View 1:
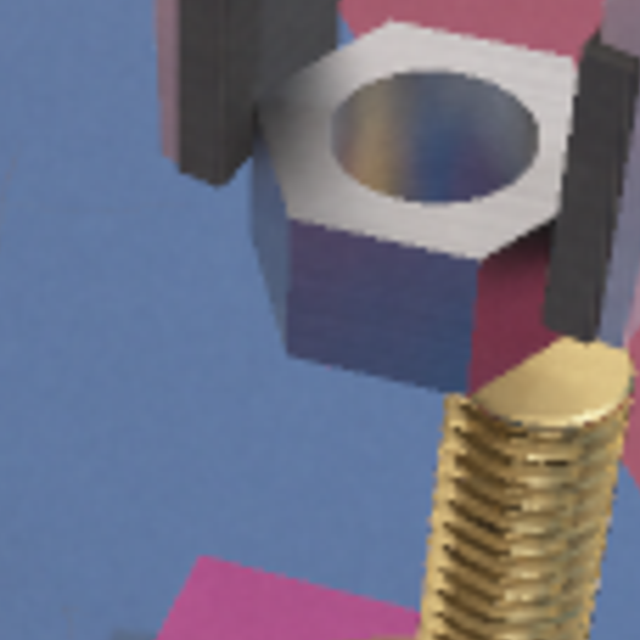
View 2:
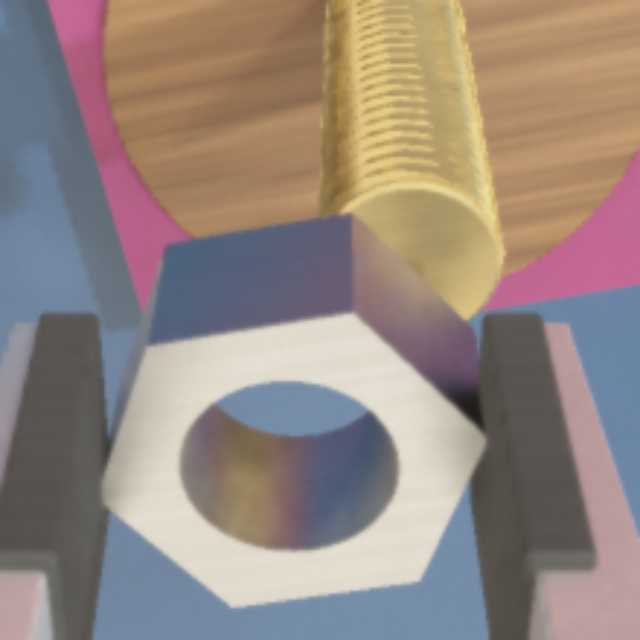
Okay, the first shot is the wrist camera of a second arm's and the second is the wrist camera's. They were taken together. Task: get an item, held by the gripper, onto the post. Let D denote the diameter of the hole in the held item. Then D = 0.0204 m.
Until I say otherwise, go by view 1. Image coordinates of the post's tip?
[543, 361]
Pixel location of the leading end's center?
[423, 277]
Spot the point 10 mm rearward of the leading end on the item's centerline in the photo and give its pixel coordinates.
[429, 195]
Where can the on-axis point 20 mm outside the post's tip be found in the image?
[567, 196]
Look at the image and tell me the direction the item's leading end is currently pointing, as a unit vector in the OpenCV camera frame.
[0.01, 0.57, 0.82]
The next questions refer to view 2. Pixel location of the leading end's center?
[294, 357]
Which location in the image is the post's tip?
[410, 265]
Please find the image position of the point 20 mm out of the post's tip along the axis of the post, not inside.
[418, 373]
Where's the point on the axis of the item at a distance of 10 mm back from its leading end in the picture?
[291, 420]
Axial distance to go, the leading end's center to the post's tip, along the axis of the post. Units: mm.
9.1 mm
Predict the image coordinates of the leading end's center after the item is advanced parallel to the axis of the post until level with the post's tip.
[297, 309]
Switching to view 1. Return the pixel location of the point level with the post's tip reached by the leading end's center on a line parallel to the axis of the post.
[416, 350]
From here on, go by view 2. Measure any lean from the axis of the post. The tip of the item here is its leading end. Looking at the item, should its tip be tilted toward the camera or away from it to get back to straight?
away
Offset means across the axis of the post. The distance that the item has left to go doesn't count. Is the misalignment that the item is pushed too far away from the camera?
Yes
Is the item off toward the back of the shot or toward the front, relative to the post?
Toward the back
